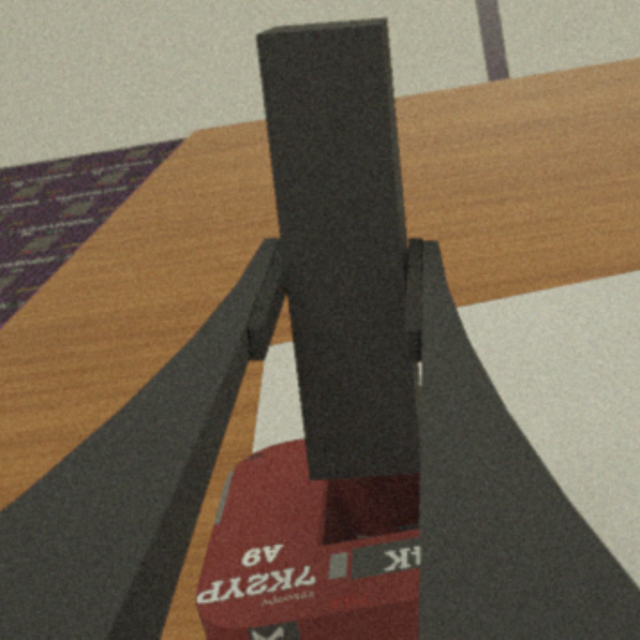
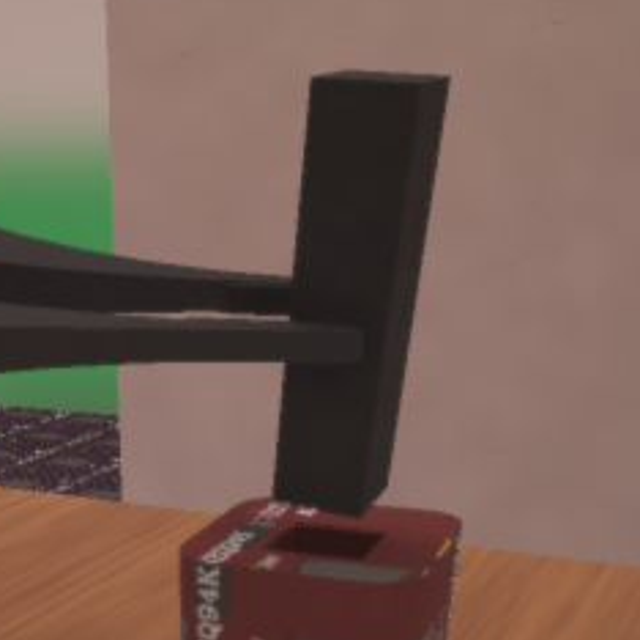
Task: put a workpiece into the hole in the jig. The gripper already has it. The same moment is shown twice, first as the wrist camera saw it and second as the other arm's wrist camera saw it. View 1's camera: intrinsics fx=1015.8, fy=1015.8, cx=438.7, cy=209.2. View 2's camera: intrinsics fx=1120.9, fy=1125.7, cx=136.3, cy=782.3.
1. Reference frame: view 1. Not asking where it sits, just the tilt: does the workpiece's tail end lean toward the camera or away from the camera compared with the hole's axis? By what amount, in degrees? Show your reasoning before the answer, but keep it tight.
If it were straight, the workpiece would be seen about 59° from end-on
It's seen about 63° from end-on
Its tail end leans 63 - 59 = 4° away from the camera, so its tip points toward the camera
So: 4° away
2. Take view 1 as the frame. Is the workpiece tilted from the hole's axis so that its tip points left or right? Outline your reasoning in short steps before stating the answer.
Tip at x=369, y=450
50 mm back along its center line: x=337, y=146
If it were straight, that would be at x=302, y=158
The difference has a component of 37.3 px right
At about 6.8 px/mm, that's 37.3 / 6.8 = 5.5 mm
Its tail end leans asin(5.5 / 50) = 6° that way, so its tip points left
So: Left
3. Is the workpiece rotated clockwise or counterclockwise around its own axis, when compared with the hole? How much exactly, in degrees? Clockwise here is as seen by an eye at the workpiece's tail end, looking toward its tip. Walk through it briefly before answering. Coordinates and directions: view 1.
Across its tip, its midline runs from x=316, y=454 to x=423, y=446
Matched to the hole, that would run from x=315, y=455 to x=423, y=445
So it's rolled about 2° clockwise
So: 2° clockwise
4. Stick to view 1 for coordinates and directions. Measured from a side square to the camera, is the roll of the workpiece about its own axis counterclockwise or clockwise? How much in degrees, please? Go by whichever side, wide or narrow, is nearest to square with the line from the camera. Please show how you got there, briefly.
Across its tip, its midline runs from x=316, y=454 to x=423, y=446
Square to the camera, that would run from x=315, y=457 to x=423, y=443
So it's rolled about 7° clockwise
So: 7° clockwise
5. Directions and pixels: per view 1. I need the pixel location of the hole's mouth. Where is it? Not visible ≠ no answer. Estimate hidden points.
x=381, y=497
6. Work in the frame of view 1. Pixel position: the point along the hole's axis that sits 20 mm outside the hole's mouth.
x=356, y=391
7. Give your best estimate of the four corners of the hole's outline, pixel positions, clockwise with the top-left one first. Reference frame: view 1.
x=328, y=474, x=435, y=455, x=440, y=522, x=321, y=543
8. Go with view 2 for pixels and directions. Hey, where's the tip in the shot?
x=330, y=494
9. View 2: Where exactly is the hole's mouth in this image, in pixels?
x=325, y=539
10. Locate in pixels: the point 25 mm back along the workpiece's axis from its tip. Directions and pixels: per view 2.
x=346, y=359
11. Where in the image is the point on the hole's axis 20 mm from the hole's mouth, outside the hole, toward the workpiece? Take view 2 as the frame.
x=331, y=434
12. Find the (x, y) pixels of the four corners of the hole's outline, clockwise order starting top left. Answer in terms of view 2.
x=264, y=548, x=294, y=522, x=385, y=531, x=360, y=558
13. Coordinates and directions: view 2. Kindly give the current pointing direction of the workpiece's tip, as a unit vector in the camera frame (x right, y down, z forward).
[-0.02, 0.81, 0.59]
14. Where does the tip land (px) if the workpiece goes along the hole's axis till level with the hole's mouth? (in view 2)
x=327, y=539
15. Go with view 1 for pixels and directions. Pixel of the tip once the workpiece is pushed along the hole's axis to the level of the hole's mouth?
x=380, y=496
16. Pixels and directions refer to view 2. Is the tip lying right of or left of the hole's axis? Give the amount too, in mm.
0.3 mm right
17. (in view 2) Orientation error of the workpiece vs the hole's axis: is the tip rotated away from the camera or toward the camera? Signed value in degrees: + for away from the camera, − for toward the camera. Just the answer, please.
7
